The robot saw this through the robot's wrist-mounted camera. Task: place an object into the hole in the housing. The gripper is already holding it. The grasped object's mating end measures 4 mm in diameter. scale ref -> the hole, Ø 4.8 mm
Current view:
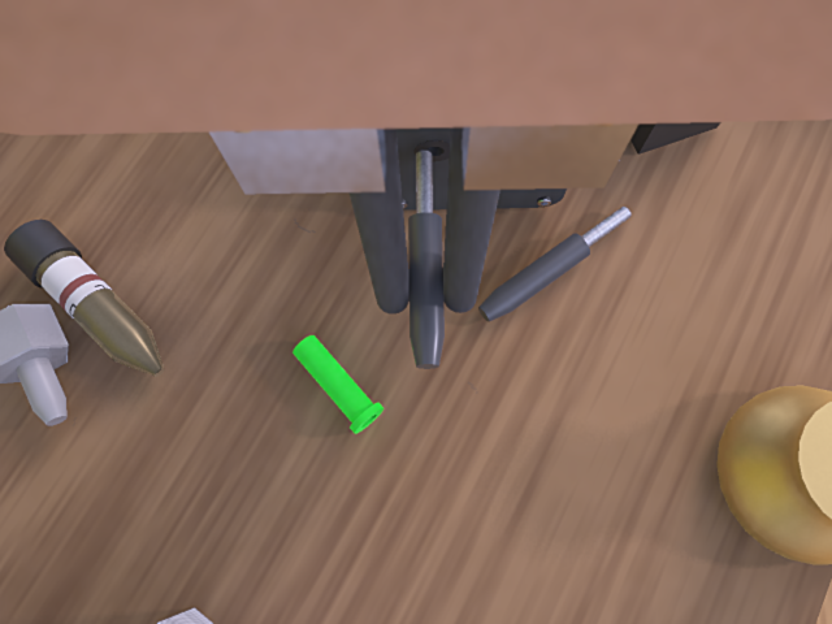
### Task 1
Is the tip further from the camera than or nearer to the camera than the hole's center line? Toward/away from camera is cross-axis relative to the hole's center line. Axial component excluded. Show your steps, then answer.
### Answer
Tip at x=423, y=152, hole at x=434, y=151
Gap along the axis ≈ 1.3 mm
Pushed straight in, it lands at x=423, y=148
Its miss has a component of 3.4 px nearer to the camera
Scale that way ≈ 2.04 px/mm
Offset = 3.4 / 2.04 = 1.7 mm
Answer: Nearer
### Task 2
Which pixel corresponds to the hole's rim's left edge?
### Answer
x=425, y=151
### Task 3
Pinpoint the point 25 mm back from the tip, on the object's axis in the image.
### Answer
x=425, y=246
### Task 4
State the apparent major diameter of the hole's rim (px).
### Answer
19
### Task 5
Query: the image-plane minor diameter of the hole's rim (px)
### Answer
10
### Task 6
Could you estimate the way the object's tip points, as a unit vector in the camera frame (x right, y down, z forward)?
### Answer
[-0.02, -0.96, 0.29]
